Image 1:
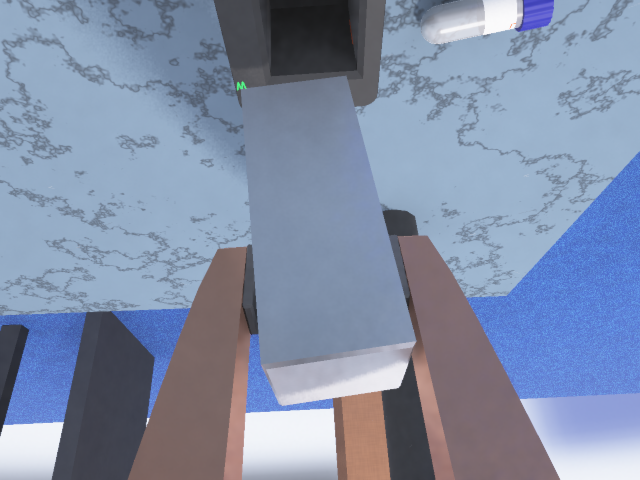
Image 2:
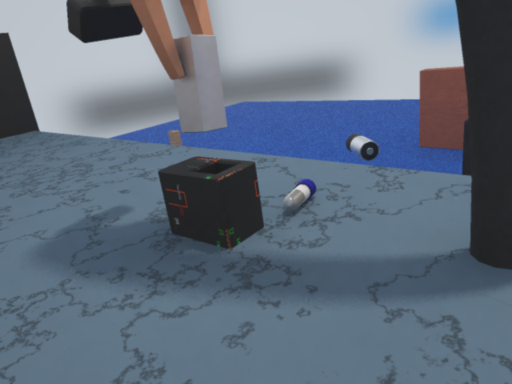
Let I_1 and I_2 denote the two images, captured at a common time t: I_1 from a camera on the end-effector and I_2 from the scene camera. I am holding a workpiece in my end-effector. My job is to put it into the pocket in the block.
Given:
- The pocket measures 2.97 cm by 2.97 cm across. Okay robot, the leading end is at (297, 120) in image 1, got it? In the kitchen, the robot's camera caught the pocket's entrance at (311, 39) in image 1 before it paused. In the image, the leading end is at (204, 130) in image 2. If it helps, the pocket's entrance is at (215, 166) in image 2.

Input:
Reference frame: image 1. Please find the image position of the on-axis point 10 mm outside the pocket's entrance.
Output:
(313, 60)
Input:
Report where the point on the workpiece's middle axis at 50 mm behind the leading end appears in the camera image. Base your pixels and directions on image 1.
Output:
(323, 275)
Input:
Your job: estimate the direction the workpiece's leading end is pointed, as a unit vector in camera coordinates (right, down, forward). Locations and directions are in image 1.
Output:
[-0.14, -0.83, 0.54]
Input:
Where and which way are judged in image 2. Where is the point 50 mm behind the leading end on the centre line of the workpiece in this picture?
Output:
(195, 68)
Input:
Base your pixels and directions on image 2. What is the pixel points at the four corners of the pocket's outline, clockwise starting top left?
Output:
(191, 170), (215, 160), (239, 162), (215, 173)
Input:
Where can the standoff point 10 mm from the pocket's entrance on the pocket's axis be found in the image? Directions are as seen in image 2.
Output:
(213, 155)
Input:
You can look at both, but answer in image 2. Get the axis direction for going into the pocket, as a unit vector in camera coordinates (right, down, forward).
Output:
[0.13, 0.93, 0.34]
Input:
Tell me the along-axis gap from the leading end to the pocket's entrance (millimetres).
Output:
33.8 mm
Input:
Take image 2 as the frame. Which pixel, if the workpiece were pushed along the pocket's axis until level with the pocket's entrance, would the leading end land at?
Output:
(211, 168)
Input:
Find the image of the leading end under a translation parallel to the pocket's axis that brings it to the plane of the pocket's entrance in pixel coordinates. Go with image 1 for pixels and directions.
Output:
(294, 42)
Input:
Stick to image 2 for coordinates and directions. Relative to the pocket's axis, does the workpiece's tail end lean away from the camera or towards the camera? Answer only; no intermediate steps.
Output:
Away
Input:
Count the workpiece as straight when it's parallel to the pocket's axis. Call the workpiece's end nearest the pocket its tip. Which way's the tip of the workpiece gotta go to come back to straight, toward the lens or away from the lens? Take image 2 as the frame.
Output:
Away
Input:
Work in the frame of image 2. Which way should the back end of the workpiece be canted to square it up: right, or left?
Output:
It should be canted left.
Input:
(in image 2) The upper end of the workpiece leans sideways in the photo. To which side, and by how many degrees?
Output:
Right, 2°
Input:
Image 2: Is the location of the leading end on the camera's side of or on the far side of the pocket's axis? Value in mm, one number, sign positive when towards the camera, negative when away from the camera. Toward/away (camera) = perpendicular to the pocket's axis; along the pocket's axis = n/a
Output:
4.1
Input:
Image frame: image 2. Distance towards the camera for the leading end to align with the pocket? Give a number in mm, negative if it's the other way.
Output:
-4.1
